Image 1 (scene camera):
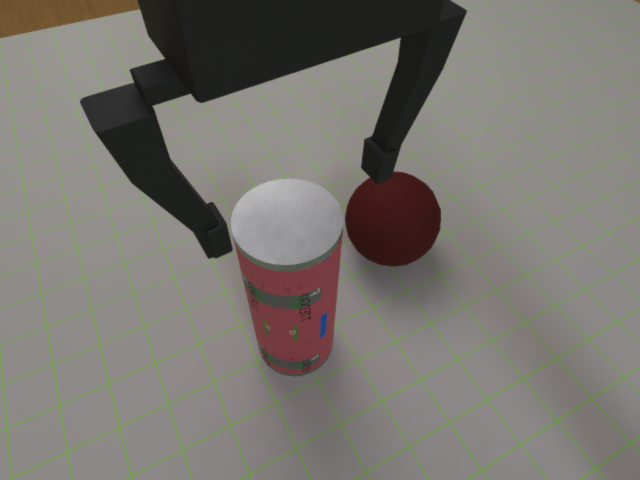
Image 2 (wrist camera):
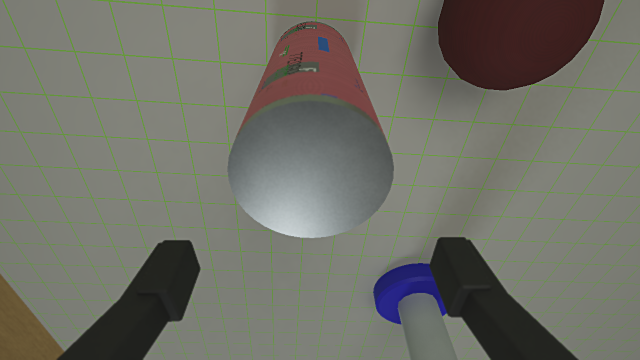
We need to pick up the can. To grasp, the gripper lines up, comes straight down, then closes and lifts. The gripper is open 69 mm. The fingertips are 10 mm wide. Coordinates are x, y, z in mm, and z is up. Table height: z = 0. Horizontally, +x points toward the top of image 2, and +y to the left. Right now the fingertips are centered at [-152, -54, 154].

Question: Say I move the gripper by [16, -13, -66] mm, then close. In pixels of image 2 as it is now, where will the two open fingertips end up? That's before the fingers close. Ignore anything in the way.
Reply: [265, 111] and [422, 110]

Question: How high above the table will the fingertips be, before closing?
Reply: 88 mm

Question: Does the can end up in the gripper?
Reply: No

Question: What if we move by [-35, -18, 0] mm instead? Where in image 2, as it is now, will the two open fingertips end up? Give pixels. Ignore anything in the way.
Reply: [270, 320] and [461, 317]

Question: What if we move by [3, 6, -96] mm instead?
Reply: [239, 111] and [367, 111]

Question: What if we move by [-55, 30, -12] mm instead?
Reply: [164, 320] and [327, 318]

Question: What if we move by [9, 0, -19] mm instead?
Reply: [208, 190] and [420, 188]
